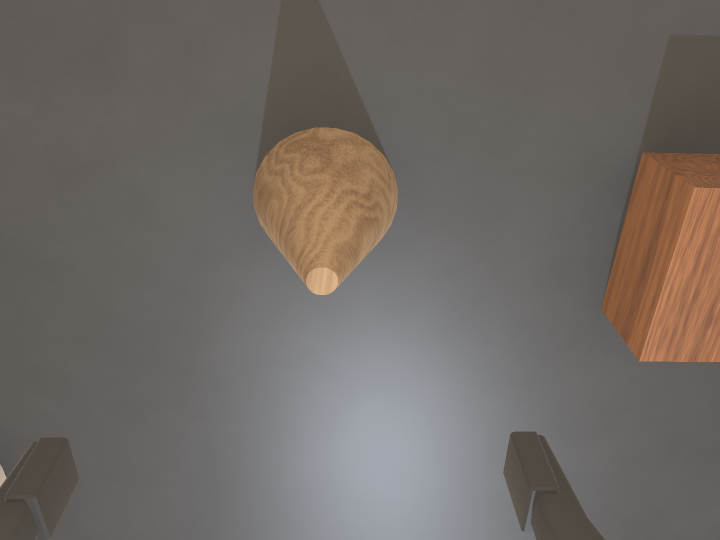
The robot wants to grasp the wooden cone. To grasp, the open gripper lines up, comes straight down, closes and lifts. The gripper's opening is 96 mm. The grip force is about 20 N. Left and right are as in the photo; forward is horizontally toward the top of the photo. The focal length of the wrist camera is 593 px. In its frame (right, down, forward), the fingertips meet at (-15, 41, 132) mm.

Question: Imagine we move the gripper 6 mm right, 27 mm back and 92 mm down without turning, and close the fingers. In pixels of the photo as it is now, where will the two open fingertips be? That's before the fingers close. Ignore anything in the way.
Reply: (200, 324) and (452, 322)

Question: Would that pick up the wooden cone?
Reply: No

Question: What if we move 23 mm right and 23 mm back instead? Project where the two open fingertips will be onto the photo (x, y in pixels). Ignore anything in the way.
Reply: (191, 524) and (586, 517)

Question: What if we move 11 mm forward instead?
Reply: (62, 419) and (512, 414)

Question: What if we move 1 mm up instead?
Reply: (73, 460) and (506, 455)
